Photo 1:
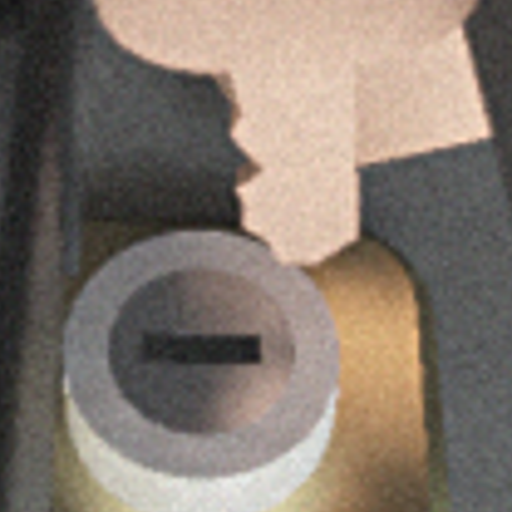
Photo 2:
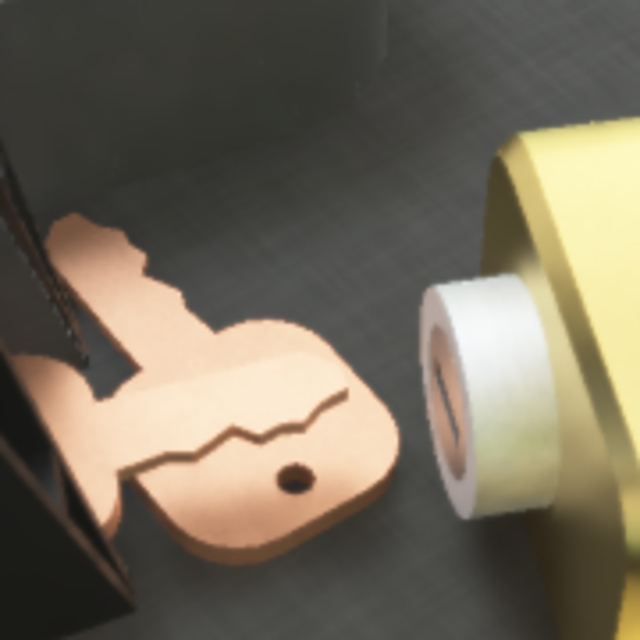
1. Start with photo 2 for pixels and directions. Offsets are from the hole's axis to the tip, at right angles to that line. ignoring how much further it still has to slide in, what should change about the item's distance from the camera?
make it closer
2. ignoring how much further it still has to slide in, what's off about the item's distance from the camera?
it's too far
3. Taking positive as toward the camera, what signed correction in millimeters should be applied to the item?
+7.5 mm
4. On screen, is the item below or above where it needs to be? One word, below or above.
above
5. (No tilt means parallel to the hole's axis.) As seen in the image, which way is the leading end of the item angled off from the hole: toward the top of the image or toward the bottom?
top
